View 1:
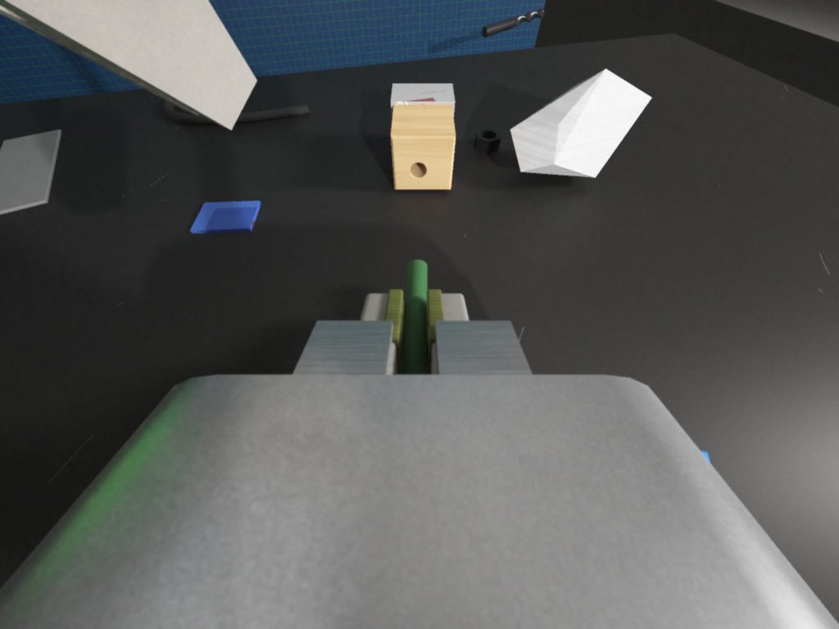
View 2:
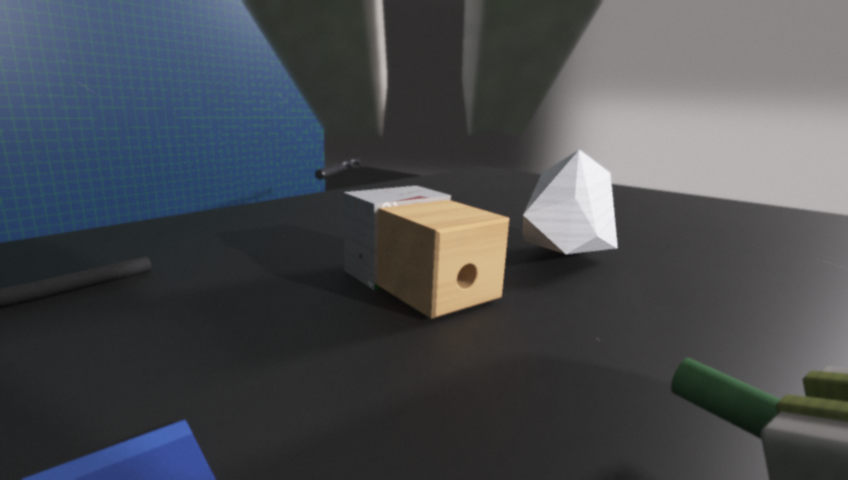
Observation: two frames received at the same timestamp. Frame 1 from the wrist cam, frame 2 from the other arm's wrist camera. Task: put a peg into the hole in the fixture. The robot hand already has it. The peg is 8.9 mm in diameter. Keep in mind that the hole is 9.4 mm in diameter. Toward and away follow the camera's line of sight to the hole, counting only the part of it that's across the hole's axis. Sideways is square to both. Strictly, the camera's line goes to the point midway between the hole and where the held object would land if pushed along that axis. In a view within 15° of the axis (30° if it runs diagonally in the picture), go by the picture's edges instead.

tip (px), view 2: (681, 375)
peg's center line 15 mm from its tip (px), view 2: (755, 411)
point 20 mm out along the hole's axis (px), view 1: (418, 192)
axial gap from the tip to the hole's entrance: 73.7 mm
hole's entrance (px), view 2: (467, 276)
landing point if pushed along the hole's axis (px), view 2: (466, 275)
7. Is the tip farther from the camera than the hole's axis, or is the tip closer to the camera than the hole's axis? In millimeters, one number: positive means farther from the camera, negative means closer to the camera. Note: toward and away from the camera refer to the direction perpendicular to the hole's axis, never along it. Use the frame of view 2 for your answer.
-0.6
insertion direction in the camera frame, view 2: [-0.60, -0.25, 0.76]
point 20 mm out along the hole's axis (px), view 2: (509, 296)
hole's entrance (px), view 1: (418, 170)
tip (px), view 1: (417, 266)
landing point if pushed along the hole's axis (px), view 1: (417, 169)
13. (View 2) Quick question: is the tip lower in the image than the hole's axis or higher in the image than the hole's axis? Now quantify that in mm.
higher, 0.3 mm
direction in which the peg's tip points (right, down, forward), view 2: [-0.58, -0.26, 0.77]
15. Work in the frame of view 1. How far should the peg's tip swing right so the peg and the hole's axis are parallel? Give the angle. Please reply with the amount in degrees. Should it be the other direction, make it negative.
-1
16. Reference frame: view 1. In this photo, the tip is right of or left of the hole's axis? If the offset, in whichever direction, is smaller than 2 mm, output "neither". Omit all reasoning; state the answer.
neither
